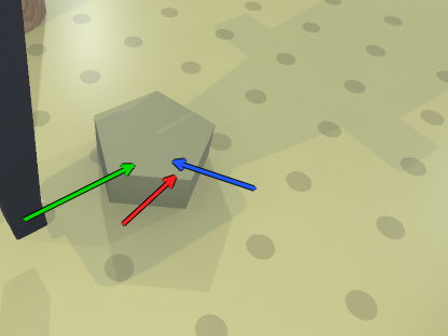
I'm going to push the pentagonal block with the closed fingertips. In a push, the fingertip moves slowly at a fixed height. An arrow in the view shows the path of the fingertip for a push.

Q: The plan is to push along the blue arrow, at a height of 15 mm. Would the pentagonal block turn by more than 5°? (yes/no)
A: yes
